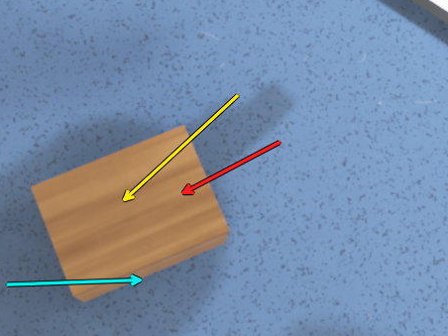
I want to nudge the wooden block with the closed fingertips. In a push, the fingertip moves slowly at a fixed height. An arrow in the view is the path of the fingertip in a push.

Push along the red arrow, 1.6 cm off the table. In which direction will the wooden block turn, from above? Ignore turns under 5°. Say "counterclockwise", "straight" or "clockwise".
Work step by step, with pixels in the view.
The push goes from (279, 142) to (183, 192).
In the view, it goes mostly left.
The center of mass is at (132, 216).
The push's line passes through the center of mass.
Pushing left, through the center of mass, slides it with almost no turn.
Answer: straight
